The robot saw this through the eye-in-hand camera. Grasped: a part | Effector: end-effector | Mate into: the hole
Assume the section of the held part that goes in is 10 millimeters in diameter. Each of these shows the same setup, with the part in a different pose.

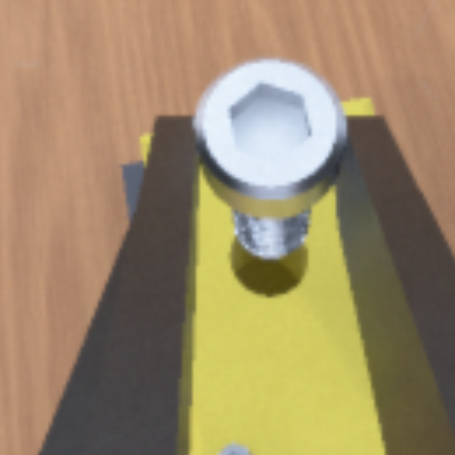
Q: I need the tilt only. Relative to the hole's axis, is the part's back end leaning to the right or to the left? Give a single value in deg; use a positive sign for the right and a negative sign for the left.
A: -2
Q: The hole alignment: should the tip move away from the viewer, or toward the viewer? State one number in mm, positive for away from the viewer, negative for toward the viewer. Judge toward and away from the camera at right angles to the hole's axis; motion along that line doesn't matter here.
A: -1.6
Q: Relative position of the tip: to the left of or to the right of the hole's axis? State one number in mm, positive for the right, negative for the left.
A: -0.3
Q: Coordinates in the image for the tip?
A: (271, 220)
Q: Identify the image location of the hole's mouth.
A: (269, 256)
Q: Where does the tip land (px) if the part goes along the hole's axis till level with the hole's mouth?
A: (268, 245)

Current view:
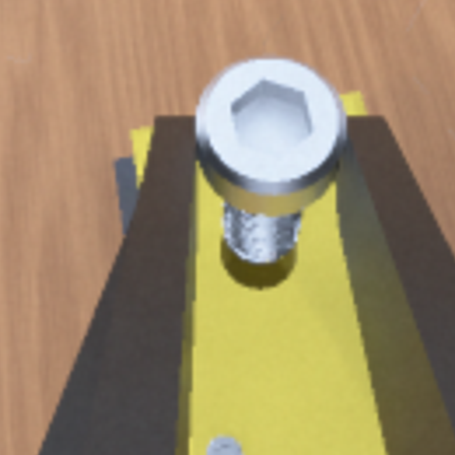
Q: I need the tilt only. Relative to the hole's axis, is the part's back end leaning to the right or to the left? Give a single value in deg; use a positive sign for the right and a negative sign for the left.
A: 0
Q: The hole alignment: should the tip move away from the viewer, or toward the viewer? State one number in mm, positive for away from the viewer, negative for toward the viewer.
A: 0.0
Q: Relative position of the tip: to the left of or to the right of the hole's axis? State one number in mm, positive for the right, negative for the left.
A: 0.0
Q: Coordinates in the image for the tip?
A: (261, 225)
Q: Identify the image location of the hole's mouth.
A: (258, 250)
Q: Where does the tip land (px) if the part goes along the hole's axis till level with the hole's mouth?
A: (258, 250)
